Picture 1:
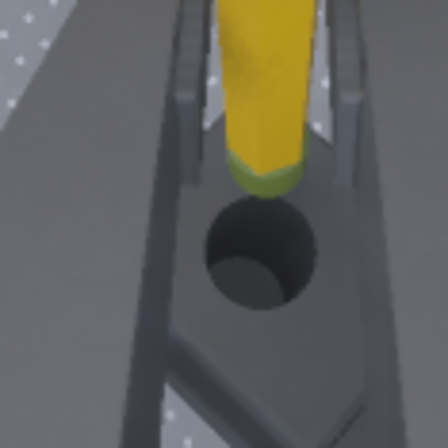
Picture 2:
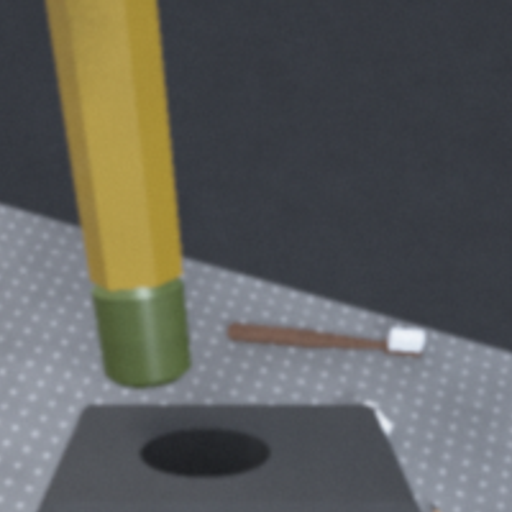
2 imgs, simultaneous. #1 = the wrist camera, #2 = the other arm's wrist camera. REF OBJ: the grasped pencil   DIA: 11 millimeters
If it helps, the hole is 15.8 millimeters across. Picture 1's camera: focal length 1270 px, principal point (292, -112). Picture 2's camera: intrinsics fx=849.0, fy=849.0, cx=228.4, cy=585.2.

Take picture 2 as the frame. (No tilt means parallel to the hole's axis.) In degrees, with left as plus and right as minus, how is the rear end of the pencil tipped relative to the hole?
+4°
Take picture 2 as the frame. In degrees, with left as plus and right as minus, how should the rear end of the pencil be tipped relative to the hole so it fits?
-4°
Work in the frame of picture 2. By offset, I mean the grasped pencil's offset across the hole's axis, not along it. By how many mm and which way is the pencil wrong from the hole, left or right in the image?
6.6 mm left
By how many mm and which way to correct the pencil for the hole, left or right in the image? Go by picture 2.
6.6 mm right
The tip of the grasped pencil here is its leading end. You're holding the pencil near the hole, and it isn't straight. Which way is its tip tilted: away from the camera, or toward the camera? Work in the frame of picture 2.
away
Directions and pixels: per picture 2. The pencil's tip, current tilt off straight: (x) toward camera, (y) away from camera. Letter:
y
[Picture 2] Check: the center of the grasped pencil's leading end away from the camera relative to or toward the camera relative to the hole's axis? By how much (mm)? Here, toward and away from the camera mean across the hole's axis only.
away, 8.9 mm
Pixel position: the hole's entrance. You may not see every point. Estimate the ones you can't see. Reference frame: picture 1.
(260, 251)
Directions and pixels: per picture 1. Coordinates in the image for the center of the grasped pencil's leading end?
(267, 159)
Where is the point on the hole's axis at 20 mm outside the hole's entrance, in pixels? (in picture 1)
(275, 218)
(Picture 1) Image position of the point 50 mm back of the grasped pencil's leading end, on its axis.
(269, 27)
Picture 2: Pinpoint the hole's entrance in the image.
(205, 451)
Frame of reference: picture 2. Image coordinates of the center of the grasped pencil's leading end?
(148, 375)
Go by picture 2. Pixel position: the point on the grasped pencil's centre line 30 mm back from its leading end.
(113, 100)
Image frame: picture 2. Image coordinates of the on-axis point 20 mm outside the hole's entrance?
(202, 278)
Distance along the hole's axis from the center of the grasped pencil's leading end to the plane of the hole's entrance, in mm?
6.7 mm
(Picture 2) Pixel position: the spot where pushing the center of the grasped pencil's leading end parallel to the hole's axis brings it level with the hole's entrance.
(151, 427)
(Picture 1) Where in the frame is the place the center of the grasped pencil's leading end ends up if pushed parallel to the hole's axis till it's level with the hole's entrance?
(263, 172)
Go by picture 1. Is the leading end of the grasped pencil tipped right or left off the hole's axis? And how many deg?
right, 5°
